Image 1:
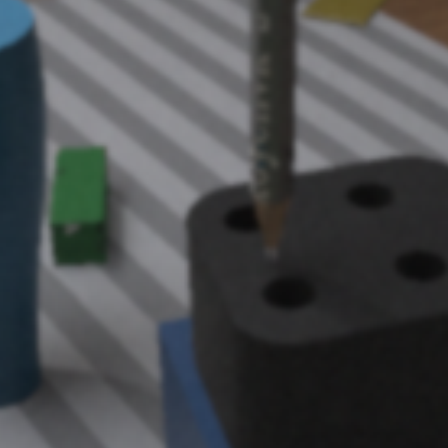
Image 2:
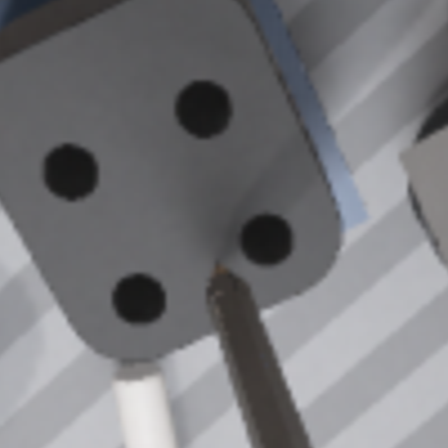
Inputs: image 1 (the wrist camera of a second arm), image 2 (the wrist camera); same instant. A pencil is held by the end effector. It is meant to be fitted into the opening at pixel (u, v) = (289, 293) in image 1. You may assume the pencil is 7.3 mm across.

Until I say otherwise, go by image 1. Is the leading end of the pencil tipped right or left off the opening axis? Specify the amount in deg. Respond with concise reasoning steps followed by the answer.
Leading end at (271, 261)
30 mm back along its center line: (272, 113)
If it were straight, that would be at (269, 107)
The difference has a component of 3.7 px right
At about 6.28 px/mm, that's 3.7 / 6.28 = 0.6 mm
Its rear end leans asin(0.6 / 30) = 1° that way, so its leading end points left
Final answer: 1 deg left

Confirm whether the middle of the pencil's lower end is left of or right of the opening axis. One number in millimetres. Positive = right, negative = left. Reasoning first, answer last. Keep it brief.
Leading end at (271, 261), opening at (289, 293)
Gap along the axis ≈ 0.2 mm
Pushed straight in, it lands at (271, 262)
Its miss has a component of 17.4 px left
Scale that way ≈ 5.93 px/mm
Offset = 17.4 / 5.93 = 2.9 mm
Final answer: -2.9

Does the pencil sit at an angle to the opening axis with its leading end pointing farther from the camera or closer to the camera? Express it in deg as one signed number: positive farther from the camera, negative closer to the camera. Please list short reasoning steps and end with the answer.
If it were straight, the pencil would be seen about 55° from end-on
It's seen about 51° from end-on
Its rear end leans 55 - 51 = 4° closer to the camera, so its leading end points farther from the camera
Final answer: 4

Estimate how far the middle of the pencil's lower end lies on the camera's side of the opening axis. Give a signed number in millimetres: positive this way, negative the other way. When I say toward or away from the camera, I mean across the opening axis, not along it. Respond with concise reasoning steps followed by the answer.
Image 1: leading end at (271, 261), opening at (289, 293)
Image 2: leading end at (217, 264), opening at (267, 240)
Let g be the gap along the axis, d the offset away from image 1's camera, and s the offset to the right in image 1
s ≈ -2.9 mm
In image 1 it looks 5.3 mm out along the axis: 0.8 g + 0.59 d = 5.3
In image 2 it looks -9.0 mm across the axis (right is positive): -1.0 d + 0.09 s = -9.0
Solving: g = 0.2 mm, d = 8.7 mm
Final answer: -8.7
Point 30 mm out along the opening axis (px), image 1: (288, 135)
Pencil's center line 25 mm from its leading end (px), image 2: (233, 312)
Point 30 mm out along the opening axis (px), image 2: (281, 301)
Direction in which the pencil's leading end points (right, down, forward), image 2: [-0.19, -0.47, 0.86]
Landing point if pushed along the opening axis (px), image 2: (217, 264)
